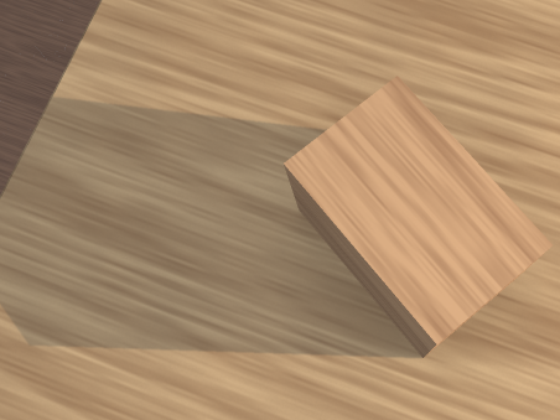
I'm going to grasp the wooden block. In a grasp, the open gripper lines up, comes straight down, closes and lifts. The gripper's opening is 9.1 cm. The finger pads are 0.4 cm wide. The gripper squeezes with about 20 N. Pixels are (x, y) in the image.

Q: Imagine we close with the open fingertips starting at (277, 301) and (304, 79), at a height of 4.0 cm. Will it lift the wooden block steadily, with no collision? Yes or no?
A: No
